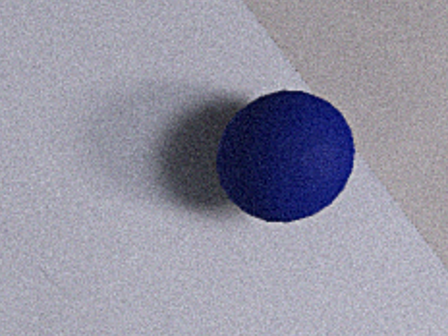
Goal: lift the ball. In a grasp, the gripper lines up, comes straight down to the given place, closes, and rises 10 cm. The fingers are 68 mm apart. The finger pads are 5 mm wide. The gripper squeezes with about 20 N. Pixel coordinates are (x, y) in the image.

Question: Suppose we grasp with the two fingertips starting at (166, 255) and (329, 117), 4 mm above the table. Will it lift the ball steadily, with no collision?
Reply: Yes
